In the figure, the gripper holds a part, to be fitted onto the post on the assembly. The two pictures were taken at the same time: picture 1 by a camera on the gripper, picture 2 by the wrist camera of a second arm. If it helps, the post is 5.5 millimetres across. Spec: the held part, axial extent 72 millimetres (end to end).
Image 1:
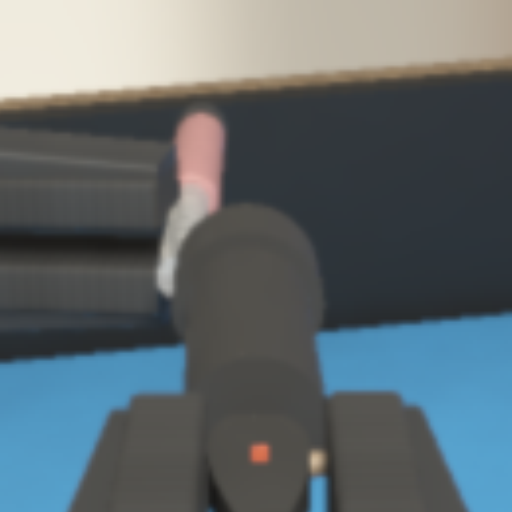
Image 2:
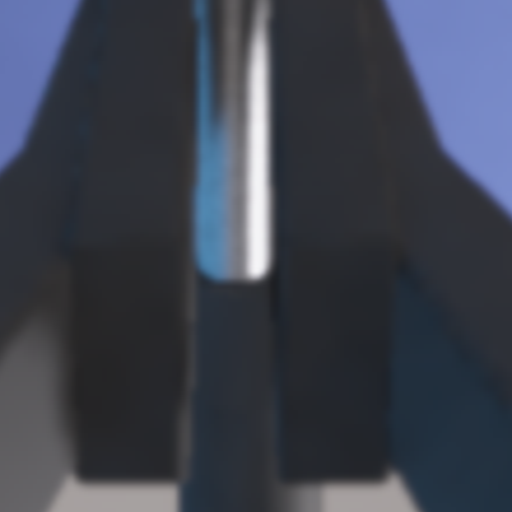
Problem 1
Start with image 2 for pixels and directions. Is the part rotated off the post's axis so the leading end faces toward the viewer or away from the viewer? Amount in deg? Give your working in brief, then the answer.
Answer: Leading end at (248, 225)
30 mm back along its center line: (250, 475)
If it were straight, that would be at (247, 482)
The difference has a component of 6.3 px away from the viewer
At about 7.73 px/mm, that's 6.3 / 7.73 = 0.8 mm
Its tail end leans asin(0.8 / 30) = 2° that way, so its leading end points toward the viewer
Final answer: toward, 2 degrees
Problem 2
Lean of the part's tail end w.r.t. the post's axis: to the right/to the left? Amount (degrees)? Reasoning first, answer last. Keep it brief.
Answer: Leading end at (248, 225)
30 mm back along its center line: (250, 475)
If it were straight, that would be at (247, 482)
The difference has a component of 2.7 px to the right
At about 10.69 px/mm, that's 2.7 / 10.69 = 0.3 mm
Its tail end leans asin(0.3 / 30) = 1° that way, so its leading end points to the left
Final answer: right, 1 degree
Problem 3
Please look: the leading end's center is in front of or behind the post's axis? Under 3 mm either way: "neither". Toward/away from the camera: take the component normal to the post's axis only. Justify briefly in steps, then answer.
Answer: Image 2: leading end at (248, 225), post at (232, 258)
Image 1: leading end at (245, 273), post at (179, 277)
Let g be the gap along the axis, d the offset away from image 2's camera, and s the offset to the right in image 2
s ≈ 1.3 mm
In image 2 it looks -2.8 mm out along the axis: 0.78 g - 0.62 d = -2.8
In image 1 it looks 7.8 mm across the axis (right is positive): 0.98 d - 0.19 s = 7.8
Solving: g = 2.9 mm, d = 8.2 mm
Final answer: behind
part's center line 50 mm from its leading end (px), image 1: (256, 427)
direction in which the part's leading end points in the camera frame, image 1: [-0.04, -0.41, 0.91]
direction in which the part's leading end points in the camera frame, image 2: [-0.01, -0.83, -0.55]
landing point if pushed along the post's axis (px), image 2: (249, 197)
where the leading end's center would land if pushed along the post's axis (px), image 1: (245, 266)
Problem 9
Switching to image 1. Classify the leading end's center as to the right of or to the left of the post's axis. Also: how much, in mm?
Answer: right, 8.0 mm
